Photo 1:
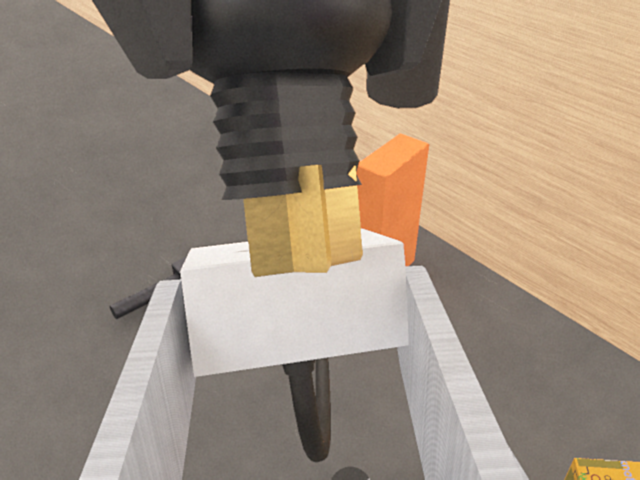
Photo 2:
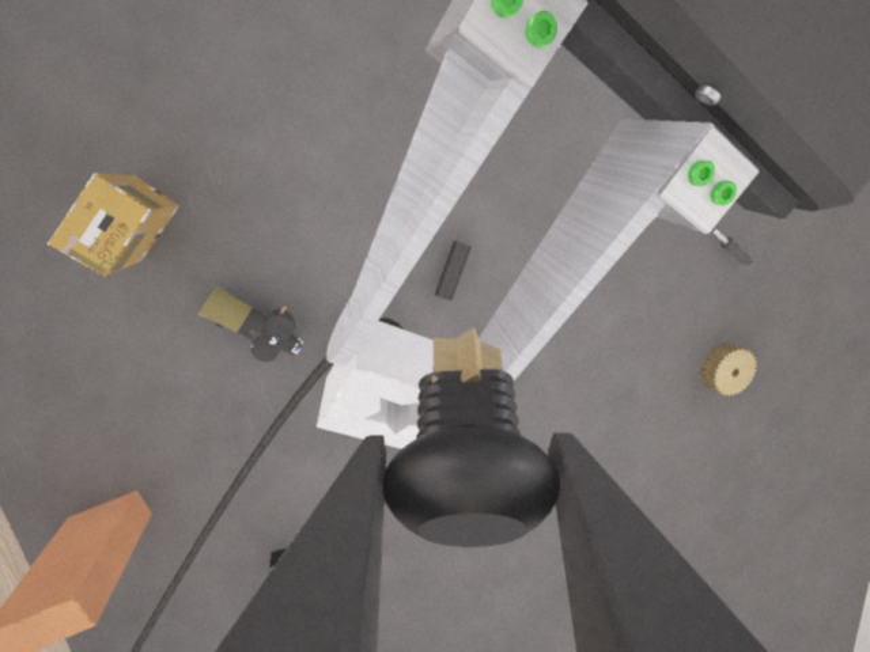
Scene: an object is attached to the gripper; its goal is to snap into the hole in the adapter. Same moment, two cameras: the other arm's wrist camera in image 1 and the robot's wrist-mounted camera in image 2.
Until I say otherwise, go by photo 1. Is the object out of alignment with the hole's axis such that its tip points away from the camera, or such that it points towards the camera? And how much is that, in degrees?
0°
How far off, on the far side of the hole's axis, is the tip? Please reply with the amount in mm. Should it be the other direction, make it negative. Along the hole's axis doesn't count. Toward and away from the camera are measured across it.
-32.3
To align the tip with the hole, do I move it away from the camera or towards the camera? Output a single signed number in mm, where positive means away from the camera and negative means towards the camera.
32.3
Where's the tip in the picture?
(302, 266)
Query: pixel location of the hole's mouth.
(285, 246)
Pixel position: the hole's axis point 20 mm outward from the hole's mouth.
(272, 132)
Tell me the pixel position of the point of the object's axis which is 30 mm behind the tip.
(278, 24)
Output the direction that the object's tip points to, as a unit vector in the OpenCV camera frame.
[0.10, 0.99, 0.11]
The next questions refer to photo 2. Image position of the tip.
(464, 349)
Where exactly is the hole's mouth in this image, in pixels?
(399, 416)
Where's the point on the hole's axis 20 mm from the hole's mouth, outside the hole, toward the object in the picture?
(394, 489)
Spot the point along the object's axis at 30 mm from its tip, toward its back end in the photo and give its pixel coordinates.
(469, 480)
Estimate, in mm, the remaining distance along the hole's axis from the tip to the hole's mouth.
0.7 mm
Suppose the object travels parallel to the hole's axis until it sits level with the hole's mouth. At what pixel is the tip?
(464, 347)
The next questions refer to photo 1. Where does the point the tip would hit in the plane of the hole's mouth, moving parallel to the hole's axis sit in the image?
(303, 272)
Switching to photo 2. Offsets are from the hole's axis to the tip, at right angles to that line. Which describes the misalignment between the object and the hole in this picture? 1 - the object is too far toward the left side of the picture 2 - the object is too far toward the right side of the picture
2
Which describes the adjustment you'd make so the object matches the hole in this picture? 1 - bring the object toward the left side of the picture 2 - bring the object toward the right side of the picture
1
